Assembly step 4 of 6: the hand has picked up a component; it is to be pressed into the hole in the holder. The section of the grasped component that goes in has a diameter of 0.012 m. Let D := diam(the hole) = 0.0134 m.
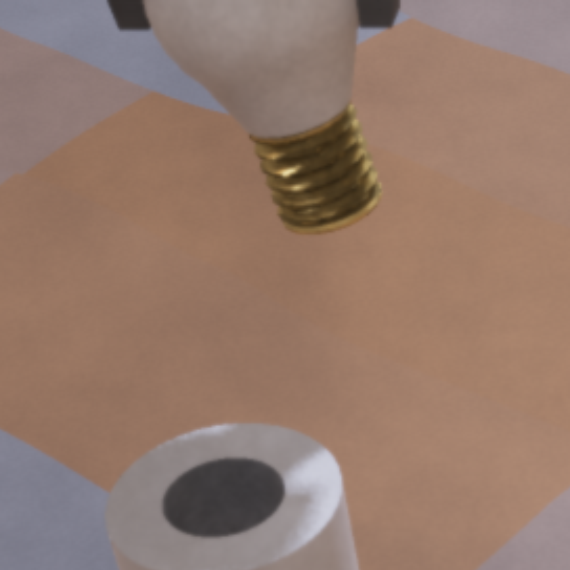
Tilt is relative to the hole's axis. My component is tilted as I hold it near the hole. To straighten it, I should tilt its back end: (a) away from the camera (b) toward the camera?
b

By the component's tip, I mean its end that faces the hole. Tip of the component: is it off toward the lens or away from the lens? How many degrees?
Toward the lens, 5.7°

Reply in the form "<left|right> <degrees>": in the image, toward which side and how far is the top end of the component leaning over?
left 8.9

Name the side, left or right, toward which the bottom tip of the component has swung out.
right

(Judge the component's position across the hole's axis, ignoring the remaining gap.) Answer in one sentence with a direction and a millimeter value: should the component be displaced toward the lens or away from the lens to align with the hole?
It should be displaced 21.1 mm toward the lens.

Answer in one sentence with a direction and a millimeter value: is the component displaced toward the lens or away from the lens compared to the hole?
It is displaced 21.1 mm away from the lens.

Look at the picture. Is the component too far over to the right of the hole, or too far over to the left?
right
